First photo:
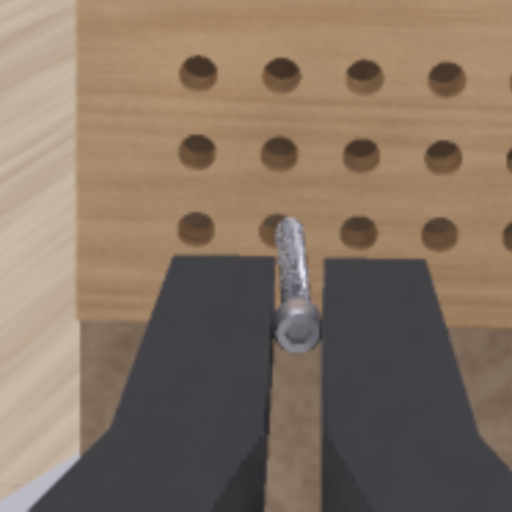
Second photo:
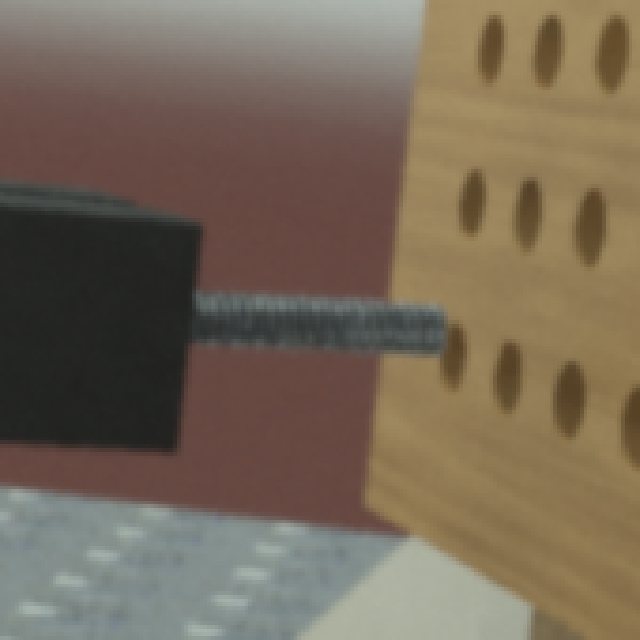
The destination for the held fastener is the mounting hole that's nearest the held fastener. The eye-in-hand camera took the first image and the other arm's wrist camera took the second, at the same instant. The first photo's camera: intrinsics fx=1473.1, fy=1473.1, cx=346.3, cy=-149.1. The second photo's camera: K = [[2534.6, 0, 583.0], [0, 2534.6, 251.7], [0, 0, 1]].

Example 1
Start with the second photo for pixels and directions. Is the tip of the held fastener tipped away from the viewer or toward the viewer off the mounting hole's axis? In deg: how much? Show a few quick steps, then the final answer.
Tip at [440, 331]
10 mm back along its center line: [264, 322]
If it were straight, that would be at [262, 315]
The difference has a component of 2.8 px toward the viewer
At about 5.18 px/mm, that's 2.8 / 5.18 = 0.5 mm
Its rear end leans asin(0.5 / 10) = 3° that way, so its tip points away from the viewer
So: 3° away
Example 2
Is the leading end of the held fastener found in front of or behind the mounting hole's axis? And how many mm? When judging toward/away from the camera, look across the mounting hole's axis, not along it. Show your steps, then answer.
The second photo: tip at [440, 331], mounting hole at [507, 378]
The first photo: tip at [290, 230], mounting hole at [277, 231]
Let g be the gap along the axis, d the offset away from the second photo's camera, and s the offset downward in the second photo
s ≈ -2.3 mm
In the second photo it looks 3.9 mm out along the axis: 0.93 g + 0.36 d = 3.9
In the first photo it looks 1.4 mm across the axis (right is positive): -0.99 d + 0.13 s = 1.4
Solving: g = 4.9 mm, d = -1.7 mm
So: 1.7 mm in front
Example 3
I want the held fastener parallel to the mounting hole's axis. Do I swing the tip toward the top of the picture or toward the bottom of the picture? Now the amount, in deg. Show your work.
Tip at [440, 331]
10 mm back along its center line: [264, 322]
If it were straight, that would be at [262, 315]
The difference has a component of 6.8 px toward the bottom of the picture
At about 18.99 px/mm, that's 6.8 / 18.99 = 0.4 mm
Its rear end leans asin(0.4 / 10) = 2° that way, so its tip points toward the top of the picture
So: 2° down
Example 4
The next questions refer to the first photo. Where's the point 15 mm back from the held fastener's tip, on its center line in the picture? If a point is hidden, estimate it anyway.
[295, 300]
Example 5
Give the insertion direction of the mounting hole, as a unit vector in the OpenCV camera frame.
[-0.02, -0.18, 0.98]
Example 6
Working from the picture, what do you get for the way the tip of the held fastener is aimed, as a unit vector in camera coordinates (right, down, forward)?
[-0.07, -0.21, 0.97]
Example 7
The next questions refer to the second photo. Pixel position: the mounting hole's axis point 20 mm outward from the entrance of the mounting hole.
[154, 349]
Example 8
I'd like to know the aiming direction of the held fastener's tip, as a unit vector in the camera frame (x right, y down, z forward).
[0.90, 0.06, 0.44]
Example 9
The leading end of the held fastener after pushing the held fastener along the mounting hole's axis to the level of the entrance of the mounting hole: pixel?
[522, 338]
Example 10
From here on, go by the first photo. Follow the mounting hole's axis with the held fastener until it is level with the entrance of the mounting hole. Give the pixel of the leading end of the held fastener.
[291, 211]
